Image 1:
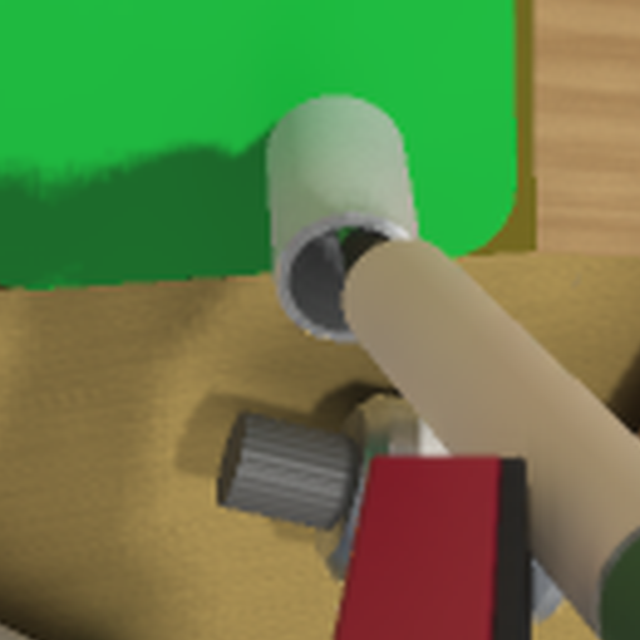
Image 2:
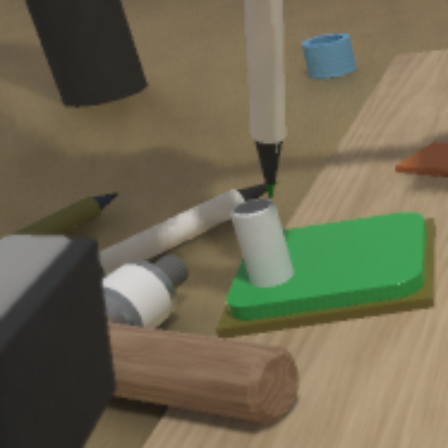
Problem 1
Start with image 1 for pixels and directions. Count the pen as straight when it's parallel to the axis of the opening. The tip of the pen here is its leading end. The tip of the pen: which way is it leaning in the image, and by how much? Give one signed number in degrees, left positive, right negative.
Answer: 11°
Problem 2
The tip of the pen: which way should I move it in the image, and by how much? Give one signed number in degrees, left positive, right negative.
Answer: -11°
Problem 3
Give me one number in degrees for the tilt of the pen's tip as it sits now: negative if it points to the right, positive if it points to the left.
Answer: +11°
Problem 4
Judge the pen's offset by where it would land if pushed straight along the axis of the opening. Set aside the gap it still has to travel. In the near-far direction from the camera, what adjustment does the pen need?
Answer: Move it farther from the camera.
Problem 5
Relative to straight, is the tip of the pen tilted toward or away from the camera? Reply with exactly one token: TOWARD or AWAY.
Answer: AWAY
